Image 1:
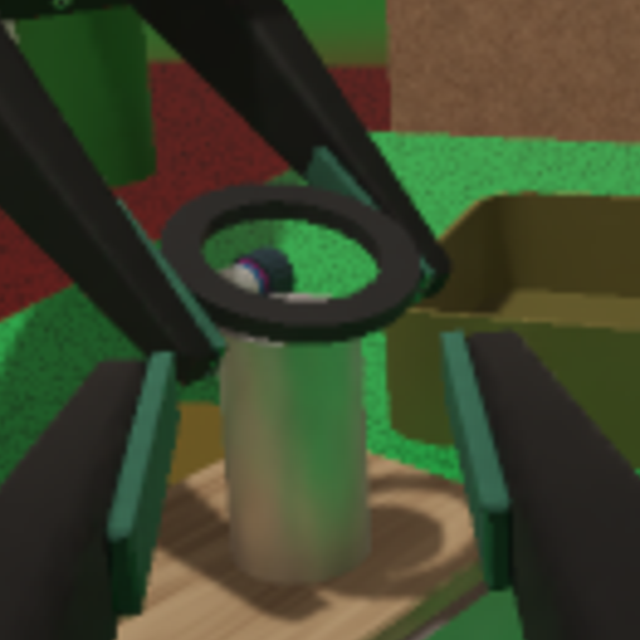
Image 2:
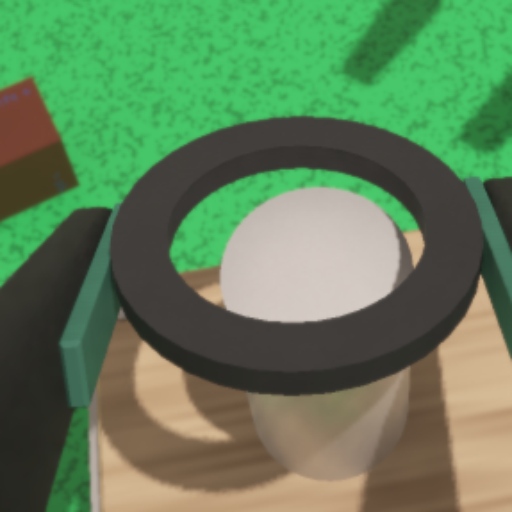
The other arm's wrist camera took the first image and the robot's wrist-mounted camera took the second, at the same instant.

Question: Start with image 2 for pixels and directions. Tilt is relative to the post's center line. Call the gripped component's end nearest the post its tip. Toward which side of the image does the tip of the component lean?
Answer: Left
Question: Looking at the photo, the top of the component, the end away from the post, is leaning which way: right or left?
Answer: right
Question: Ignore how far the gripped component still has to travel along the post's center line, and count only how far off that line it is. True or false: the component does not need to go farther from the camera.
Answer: False
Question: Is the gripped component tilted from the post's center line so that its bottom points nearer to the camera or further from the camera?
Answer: nearer
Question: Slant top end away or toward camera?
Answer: toward
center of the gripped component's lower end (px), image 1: (289, 267)
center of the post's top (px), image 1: (287, 317)
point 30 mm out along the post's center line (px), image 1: (277, 151)
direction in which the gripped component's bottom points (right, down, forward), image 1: [-0.12, 0.89, 0.44]
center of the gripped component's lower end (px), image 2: (297, 248)
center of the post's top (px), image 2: (316, 270)
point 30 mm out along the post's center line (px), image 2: (303, 140)
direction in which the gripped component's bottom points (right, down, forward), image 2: [0.02, 0.86, 0.50]
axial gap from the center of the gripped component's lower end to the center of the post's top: 8 mm
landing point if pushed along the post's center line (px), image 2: (301, 280)
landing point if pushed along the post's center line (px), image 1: (291, 312)
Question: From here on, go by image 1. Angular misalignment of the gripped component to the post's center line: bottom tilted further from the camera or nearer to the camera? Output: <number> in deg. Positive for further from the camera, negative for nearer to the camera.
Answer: 16
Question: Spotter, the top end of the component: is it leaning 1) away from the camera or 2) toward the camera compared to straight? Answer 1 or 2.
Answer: 2
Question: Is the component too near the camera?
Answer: No
